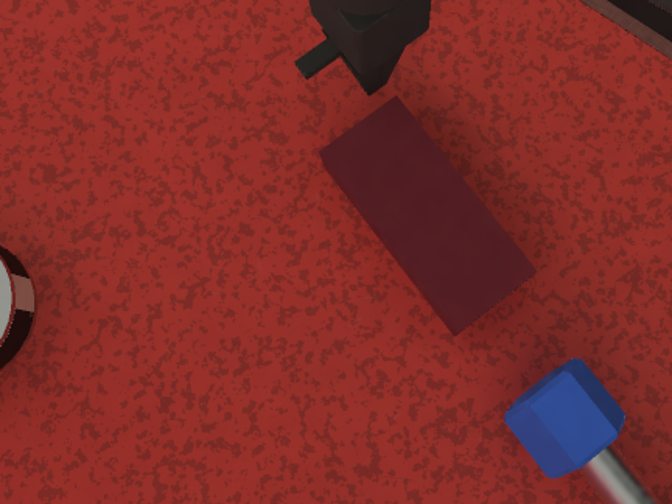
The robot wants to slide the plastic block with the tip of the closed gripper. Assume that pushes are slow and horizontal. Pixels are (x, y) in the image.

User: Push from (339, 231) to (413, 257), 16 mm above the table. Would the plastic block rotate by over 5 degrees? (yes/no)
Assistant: yes
